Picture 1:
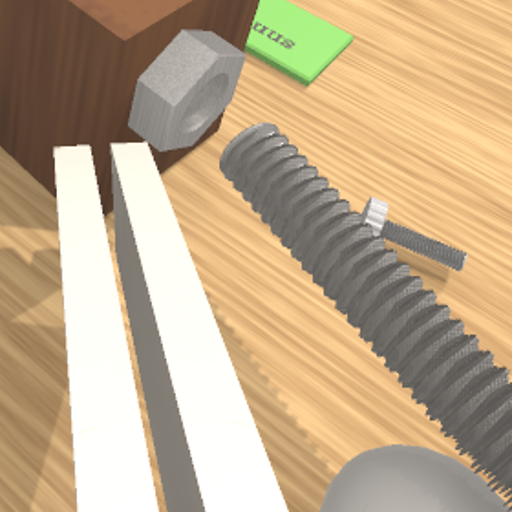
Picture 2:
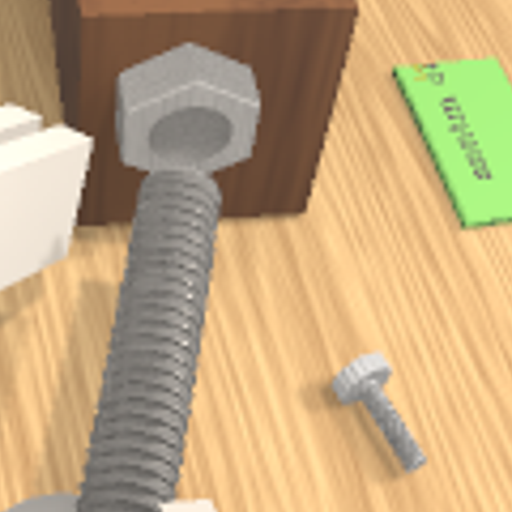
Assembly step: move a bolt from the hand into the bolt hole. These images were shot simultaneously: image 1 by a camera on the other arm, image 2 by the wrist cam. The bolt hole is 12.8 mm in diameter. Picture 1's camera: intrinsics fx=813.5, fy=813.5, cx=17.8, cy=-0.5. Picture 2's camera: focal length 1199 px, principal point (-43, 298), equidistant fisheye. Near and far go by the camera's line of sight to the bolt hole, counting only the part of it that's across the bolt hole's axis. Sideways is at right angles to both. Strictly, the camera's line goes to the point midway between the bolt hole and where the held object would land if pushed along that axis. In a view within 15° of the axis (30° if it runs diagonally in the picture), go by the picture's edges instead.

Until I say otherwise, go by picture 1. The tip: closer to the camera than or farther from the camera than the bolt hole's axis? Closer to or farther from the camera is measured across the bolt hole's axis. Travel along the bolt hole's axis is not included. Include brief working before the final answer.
Picture 1: tip at (246, 147), bolt hole at (205, 103)
Picture 2: tip at (180, 191), bolt hole at (190, 135)
Let g be the gap along the axis, d the offset away from picture 1's camera, and s the offset downward in picture 1
s ≈ 1.8 mm
In picture 1 it looks 9.5 mm out along the axis: 0.94 g + 0.33 d = 9.5
In picture 2 it looks -2.9 mm across the axis (right is positive): 0.49 d - 0.87 s = -2.9
Solving: g = 11.1 mm, d = -2.7 mm
Answer: closer
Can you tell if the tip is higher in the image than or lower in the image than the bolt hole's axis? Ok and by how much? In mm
lower, 1.8 mm
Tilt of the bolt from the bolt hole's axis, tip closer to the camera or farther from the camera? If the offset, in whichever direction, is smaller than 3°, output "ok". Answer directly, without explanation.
farther
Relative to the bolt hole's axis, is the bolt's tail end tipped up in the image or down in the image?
down
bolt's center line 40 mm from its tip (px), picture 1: (440, 363)
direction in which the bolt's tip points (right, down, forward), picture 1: [-0.44, -0.58, 0.69]
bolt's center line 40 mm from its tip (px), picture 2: (138, 437)
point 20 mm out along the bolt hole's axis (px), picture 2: (212, 244)
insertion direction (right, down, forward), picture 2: [-0.03, -0.83, 0.56]
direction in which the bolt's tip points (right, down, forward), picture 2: [0.23, -0.81, 0.54]
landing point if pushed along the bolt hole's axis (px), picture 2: (169, 133)
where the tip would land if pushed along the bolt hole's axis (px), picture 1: (194, 108)
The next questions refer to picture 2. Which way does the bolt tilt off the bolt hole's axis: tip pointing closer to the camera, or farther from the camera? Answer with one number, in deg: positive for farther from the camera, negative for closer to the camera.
4
